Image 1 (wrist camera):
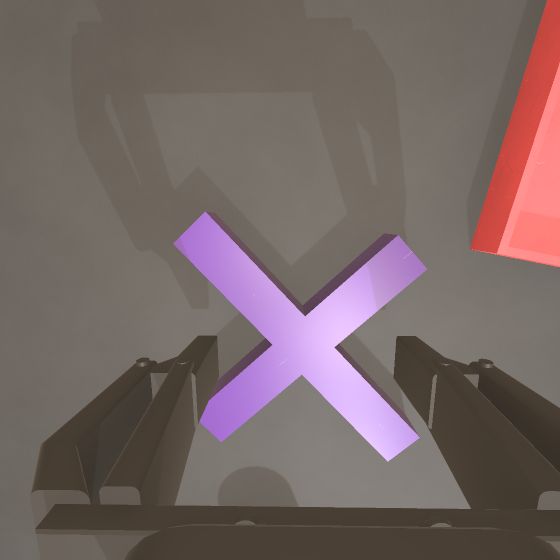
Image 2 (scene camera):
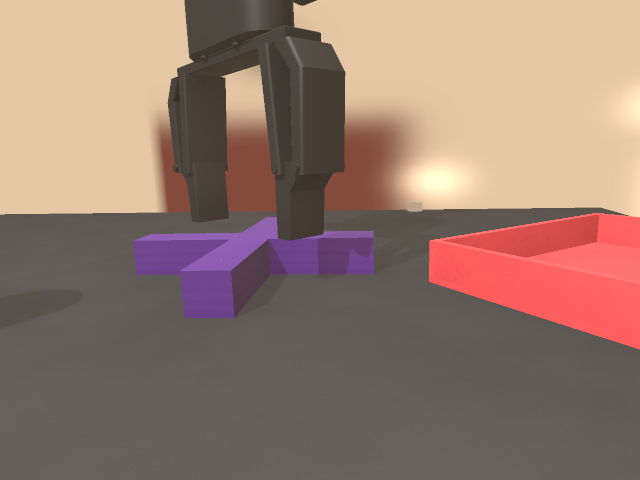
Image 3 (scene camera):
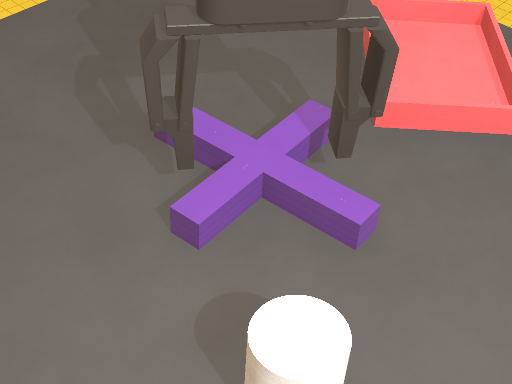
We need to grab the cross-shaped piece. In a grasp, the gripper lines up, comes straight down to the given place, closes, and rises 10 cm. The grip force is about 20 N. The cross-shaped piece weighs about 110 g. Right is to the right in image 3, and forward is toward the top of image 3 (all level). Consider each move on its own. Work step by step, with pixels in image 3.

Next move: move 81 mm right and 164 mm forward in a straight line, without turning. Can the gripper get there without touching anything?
Path of the gripper's tip: (263, 151) to (367, 18)
Height above the table: 26 mm to 26 mm
Nothing is in the way.
Answer: Yes.

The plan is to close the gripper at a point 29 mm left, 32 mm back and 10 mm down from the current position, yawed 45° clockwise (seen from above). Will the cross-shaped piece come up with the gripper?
Open fingertips: (157, 168) and (273, 231)
Their height above the table: 16 mm
Way in: clear.
The fingers overlap it by 4 mm from their tips.
Width at the pads: 21 mm
Once gripped, the pads press on it head-on.
Weight: about 110 g
Center of mass: (259, 168), 44 mm horizontally from the middle of where it's gripped
The pads can hold that.
Answer: Yes.

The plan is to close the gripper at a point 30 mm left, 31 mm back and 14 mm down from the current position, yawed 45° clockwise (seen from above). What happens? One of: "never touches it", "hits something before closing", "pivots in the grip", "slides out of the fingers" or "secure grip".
Open fingertips: (155, 173) and (269, 235)
Their height above the table: 12 mm
Way in: clear.
The fingers overlap it by 8 mm from their tips.
Width at the pads: 21 mm
Once gripped, the pads press on it head-on.
Weight: about 110 g
Center of mass: (259, 168), 45 mm horizontally from the middle of where it's gripped
The pads can hold that.
Answer: secure grip

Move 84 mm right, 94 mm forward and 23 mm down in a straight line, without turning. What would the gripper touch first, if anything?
Path of the gripper's tip: (263, 151) to (377, 97)
Height above the table: 26 mm to 3 mm
After 31 mm, a finger hits the cross-shaped piece at (227, 152).
Answer: The cross-shaped piece

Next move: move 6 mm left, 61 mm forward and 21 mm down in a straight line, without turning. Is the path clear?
Path of the gripper's tip: (263, 151) to (251, 117)
Height above the table: 26 mm to 5 mm
After 21 mm, a finger hits the cross-shaped piece at (321, 125).
Answer: No
